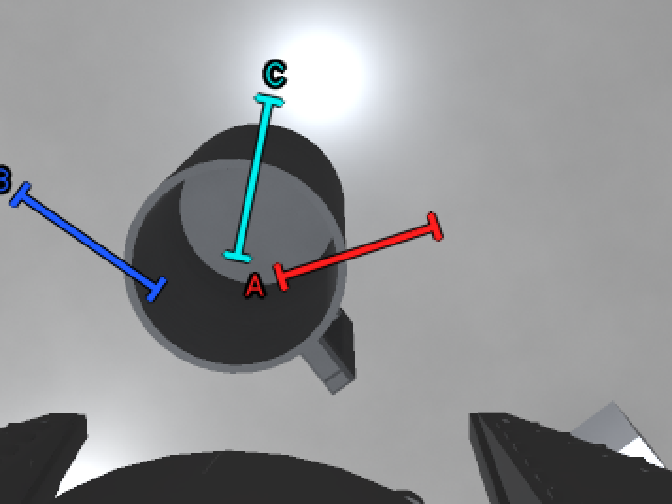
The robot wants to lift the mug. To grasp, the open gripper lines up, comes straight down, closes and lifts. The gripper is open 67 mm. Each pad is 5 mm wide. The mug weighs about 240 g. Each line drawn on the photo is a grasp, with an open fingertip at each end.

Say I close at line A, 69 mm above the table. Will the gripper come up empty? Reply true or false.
false
